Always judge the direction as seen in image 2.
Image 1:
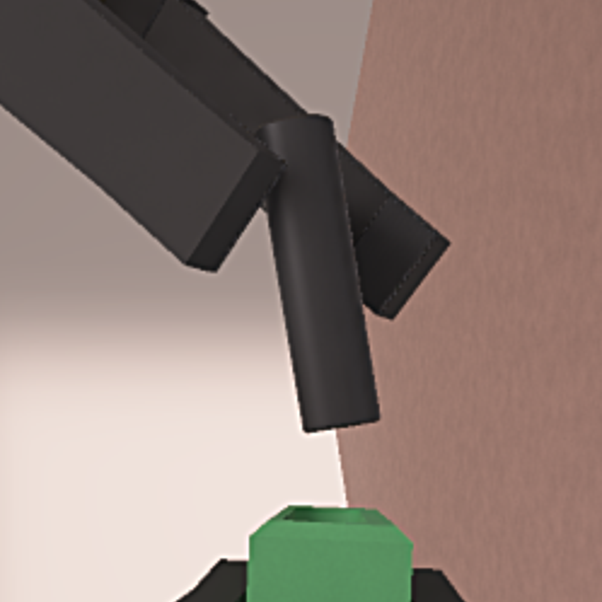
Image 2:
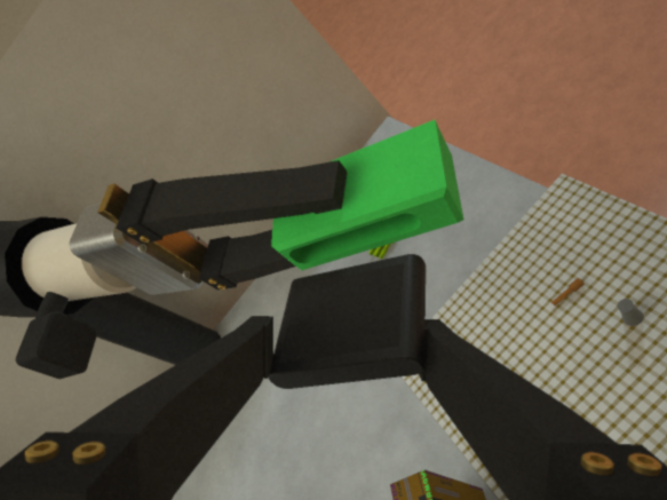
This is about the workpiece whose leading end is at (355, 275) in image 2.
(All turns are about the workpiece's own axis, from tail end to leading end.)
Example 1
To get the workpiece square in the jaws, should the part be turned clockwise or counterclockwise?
Clockwise
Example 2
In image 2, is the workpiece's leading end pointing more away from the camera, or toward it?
Away
